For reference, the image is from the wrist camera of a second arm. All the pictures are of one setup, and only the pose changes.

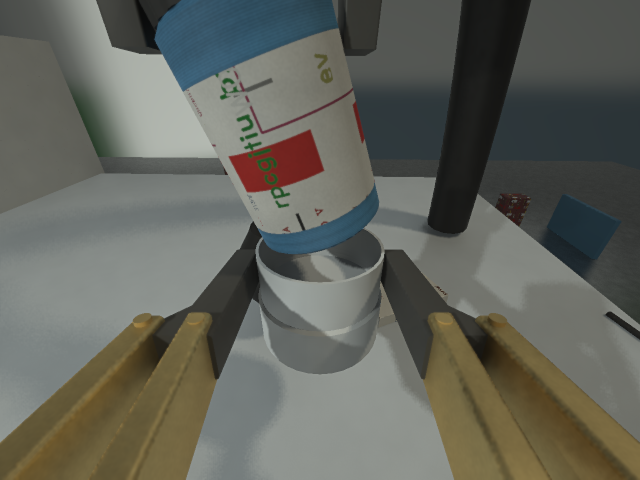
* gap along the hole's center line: 15.0 mm

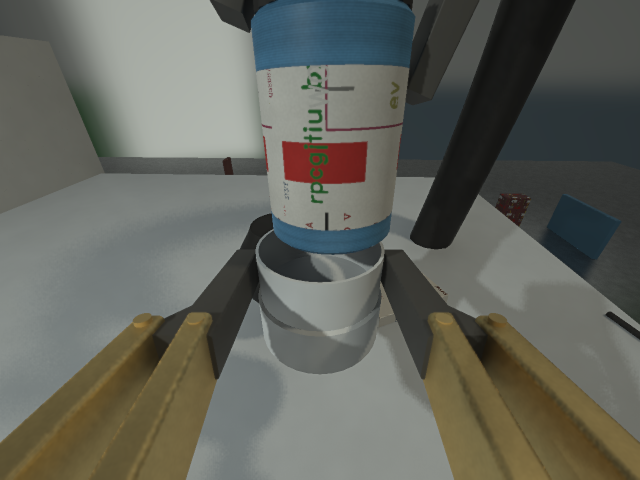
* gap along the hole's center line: 9.5 mm

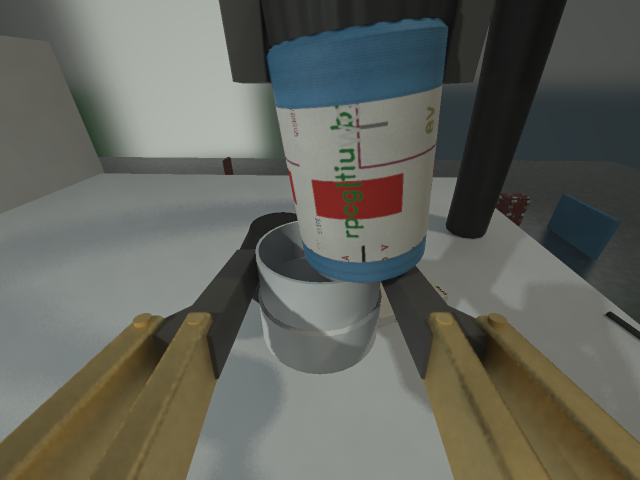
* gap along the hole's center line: 3.5 mm

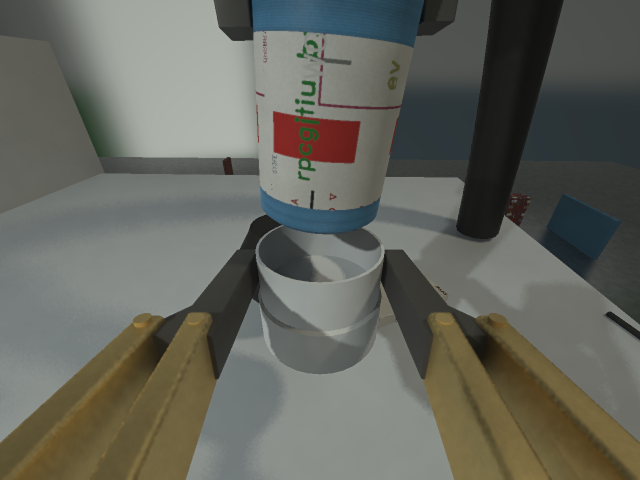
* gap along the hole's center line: 18.1 mm

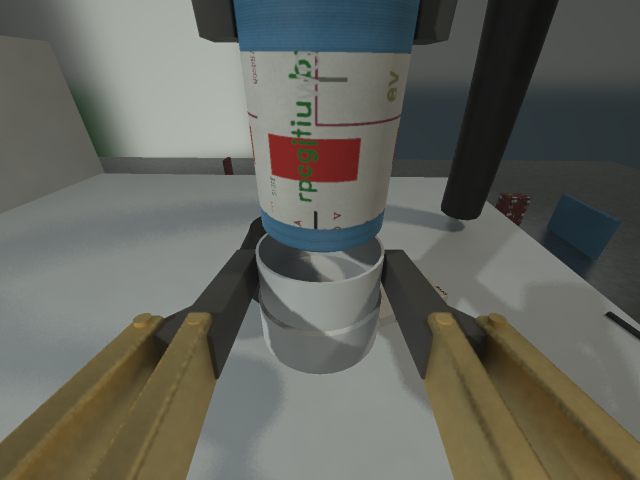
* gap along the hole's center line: 14.4 mm

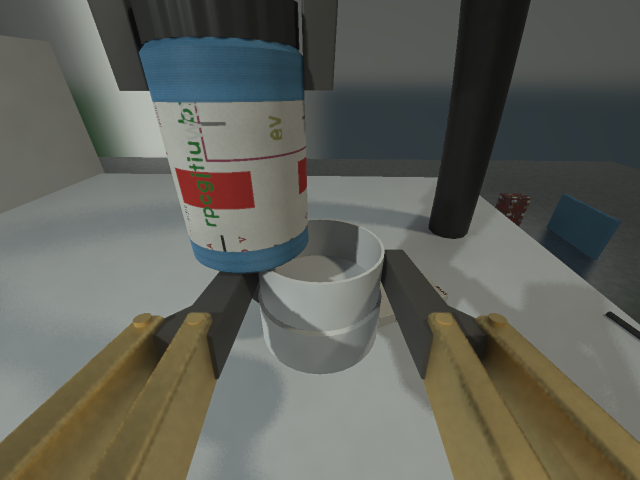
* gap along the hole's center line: 0.9 mm

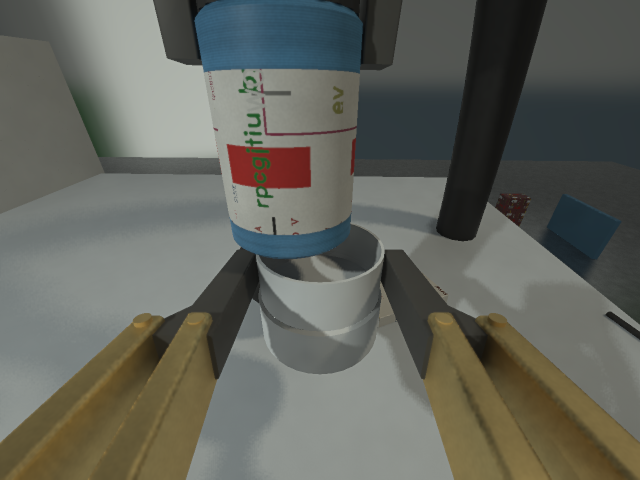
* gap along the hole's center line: 8.6 mm

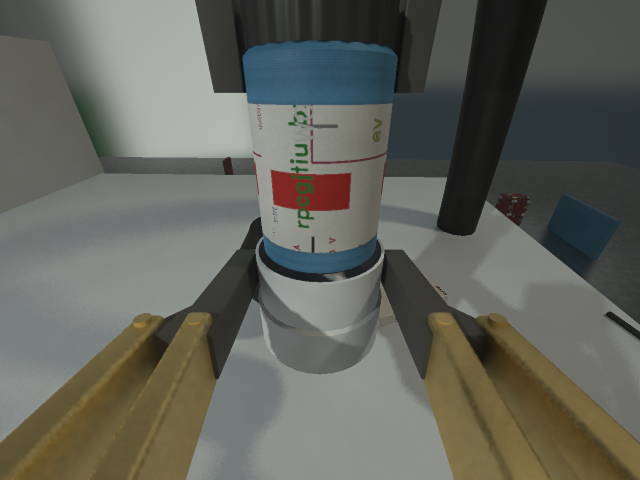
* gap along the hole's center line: 0.2 mm
